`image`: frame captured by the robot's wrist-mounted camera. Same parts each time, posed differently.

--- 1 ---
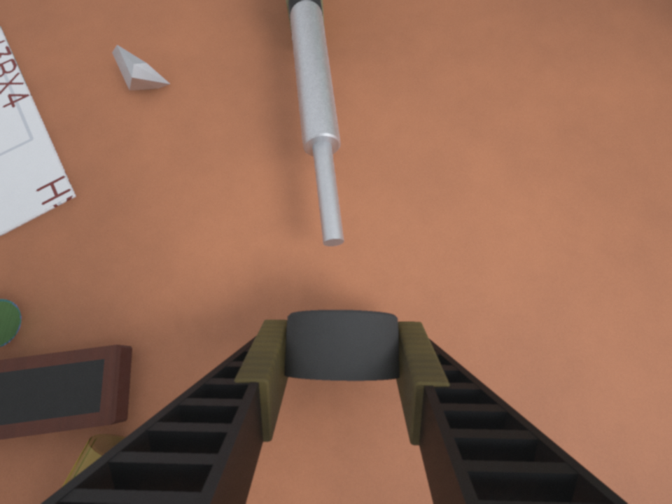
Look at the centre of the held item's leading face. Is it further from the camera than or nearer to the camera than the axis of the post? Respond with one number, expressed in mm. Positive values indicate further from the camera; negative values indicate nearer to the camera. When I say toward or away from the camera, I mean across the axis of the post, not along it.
0
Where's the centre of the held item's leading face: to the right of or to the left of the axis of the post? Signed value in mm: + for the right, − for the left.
0
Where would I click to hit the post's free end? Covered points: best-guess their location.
[333, 242]
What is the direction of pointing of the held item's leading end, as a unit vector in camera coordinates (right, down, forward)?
[0.02, -0.96, 0.27]

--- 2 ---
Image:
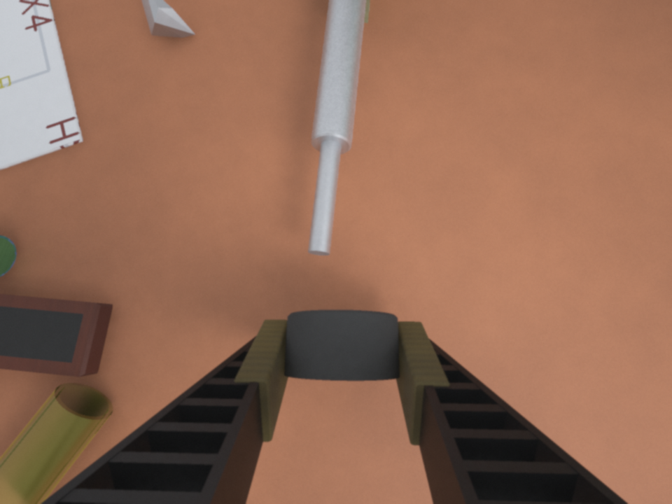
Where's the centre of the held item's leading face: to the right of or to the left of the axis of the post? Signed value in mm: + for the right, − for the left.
10
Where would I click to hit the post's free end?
[318, 253]
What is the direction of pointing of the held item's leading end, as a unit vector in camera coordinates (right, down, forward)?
[0.02, -0.96, 0.27]
